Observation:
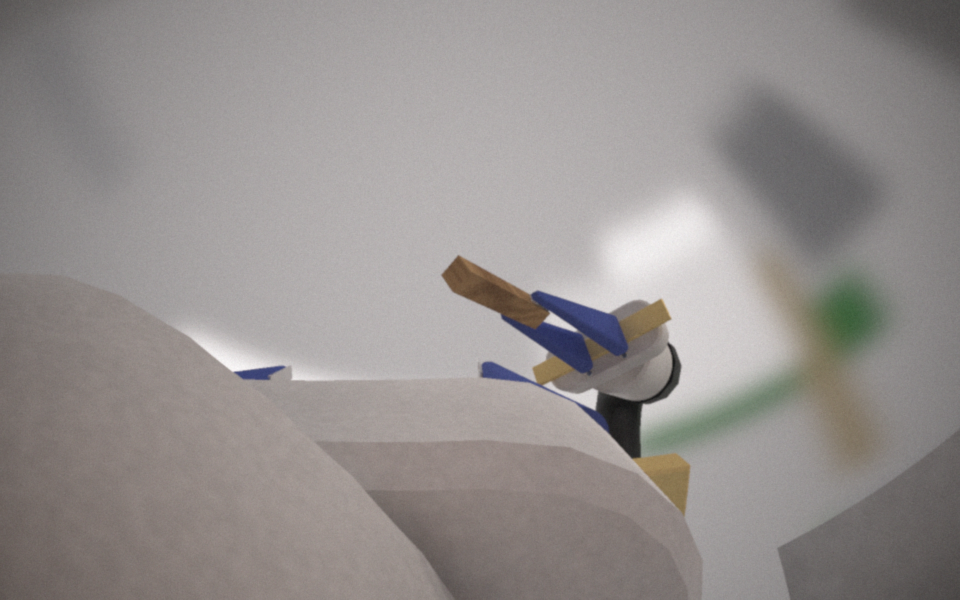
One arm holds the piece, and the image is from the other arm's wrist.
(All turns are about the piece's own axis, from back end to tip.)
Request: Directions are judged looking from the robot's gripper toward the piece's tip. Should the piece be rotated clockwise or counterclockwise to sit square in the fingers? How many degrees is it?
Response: 19° counterclockwise

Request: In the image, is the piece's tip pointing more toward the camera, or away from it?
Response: Toward

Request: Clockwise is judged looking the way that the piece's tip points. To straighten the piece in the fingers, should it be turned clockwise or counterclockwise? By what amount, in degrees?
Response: 19° counterclockwise
